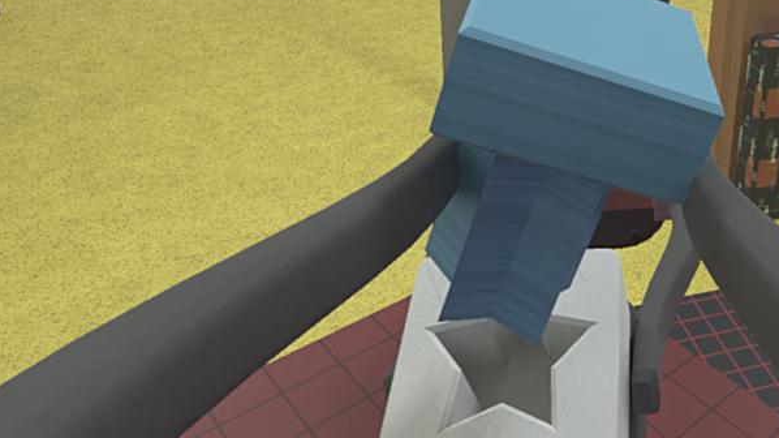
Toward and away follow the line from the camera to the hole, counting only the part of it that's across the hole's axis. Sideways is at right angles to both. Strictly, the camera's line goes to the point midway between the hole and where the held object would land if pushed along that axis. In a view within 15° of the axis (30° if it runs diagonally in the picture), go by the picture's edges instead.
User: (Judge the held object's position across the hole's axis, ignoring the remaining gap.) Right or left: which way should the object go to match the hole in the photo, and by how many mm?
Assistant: Left, 3 mm
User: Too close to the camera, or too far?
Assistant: Too far.
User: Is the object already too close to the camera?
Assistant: No
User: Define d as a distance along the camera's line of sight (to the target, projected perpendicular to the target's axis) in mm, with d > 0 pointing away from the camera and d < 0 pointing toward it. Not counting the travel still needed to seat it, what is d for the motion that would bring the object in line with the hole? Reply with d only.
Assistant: -1
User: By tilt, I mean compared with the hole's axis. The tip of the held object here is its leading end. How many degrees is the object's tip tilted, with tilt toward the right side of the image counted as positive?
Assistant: -32°
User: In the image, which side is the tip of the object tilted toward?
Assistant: Left
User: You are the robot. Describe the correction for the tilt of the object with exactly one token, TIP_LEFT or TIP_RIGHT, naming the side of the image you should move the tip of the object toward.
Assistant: TIP_RIGHT
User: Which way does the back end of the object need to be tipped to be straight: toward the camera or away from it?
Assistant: The back end needs to be tipped toward the camera.
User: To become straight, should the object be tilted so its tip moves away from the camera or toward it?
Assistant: It should be tilted so its tip moves away from the camera.
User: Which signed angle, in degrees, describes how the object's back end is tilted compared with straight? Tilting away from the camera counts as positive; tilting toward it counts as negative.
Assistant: +7°
